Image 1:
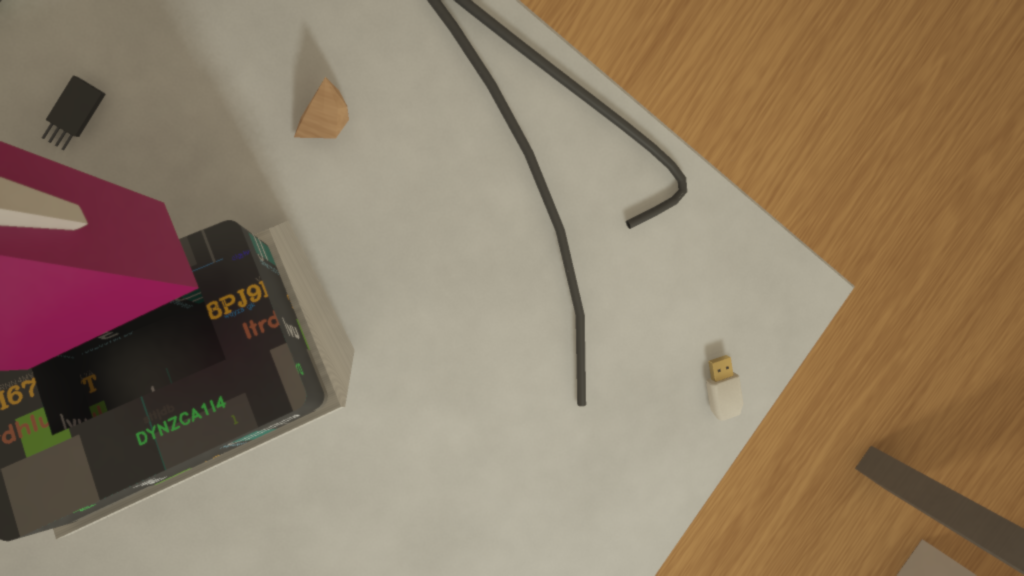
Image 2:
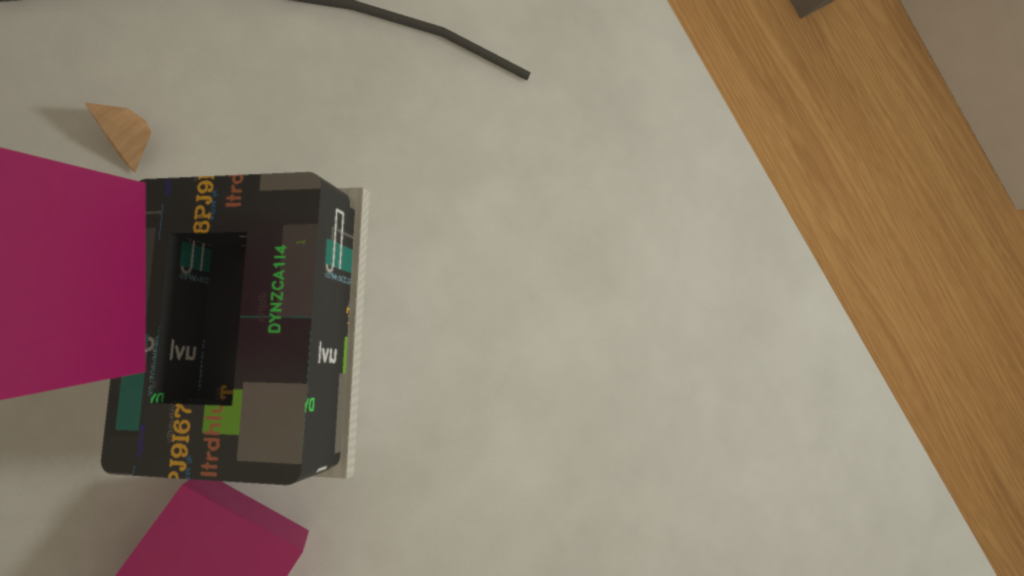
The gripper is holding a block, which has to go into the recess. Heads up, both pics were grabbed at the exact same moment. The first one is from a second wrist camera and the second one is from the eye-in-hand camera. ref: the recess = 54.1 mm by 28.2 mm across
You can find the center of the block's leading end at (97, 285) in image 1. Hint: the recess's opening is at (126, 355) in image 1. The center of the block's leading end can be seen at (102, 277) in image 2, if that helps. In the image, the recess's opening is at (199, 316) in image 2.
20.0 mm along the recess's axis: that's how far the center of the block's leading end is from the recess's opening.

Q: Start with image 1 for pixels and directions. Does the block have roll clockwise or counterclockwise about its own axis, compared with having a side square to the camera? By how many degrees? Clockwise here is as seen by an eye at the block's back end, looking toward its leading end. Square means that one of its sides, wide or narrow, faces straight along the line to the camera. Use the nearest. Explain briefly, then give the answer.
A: Across its leading end, its midline runs from (81, 242) to (114, 328)
Square to the camera, that would run from (107, 238) to (87, 332)
So it's rolled about 33° counterclockwise
Answer: Counterclockwise, 33°
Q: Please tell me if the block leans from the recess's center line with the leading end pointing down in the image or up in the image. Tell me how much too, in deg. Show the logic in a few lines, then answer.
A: Leading end at (97, 285)
20 mm back along its center line: (32, 276)
If it were straight, that would be at (41, 267)
The difference has a component of 10.4 px down in the image
At about 4.14 px/mm, that's 10.4 / 4.14 = 2.5 mm
Its back end leans asin(2.5 / 20) = 7° that way, so its leading end points up in the image
Answer: Up, 7°
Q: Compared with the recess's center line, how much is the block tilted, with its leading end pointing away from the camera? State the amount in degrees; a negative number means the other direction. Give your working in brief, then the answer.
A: Leading end at (97, 285)
20 mm back along its center line: (32, 276)
If it were straight, that would be at (41, 267)
The difference has a component of 6.0 px away from the camera
At about 4.04 px/mm, that's 6.0 / 4.04 = 1.5 mm
Its back end leans asin(1.5 / 20) = 4° that way, so its leading end points towards the camera
Answer: -4
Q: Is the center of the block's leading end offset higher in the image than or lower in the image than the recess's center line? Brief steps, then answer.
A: Leading end at (97, 285), recess at (126, 355)
Gap along the axis ≈ 20.0 mm
Pushed straight in, it lands at (141, 298)
Its miss has a component of 59.2 px up in the image
Scale that way ≈ 3.26 px/mm
Offset = 59.2 / 3.26 = 18.2 mm
Answer: Higher
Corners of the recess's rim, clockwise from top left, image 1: (26, 351), (196, 280), (225, 359), (51, 435)
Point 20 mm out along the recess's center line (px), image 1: (80, 349)
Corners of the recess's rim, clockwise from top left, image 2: (168, 233), (247, 231), (232, 406), (150, 403)
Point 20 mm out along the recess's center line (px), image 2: (146, 310)
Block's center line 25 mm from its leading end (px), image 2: (11, 275)
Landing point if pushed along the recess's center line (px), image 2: (159, 287)
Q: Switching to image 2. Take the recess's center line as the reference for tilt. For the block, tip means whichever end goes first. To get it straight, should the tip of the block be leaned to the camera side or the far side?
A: Lean it 4° to the camera side.
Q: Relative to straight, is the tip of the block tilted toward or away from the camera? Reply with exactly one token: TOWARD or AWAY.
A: AWAY
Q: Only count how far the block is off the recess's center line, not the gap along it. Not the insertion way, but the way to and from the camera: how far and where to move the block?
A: 16.7 mm closer to the camera
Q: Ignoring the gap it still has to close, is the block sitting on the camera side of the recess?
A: No
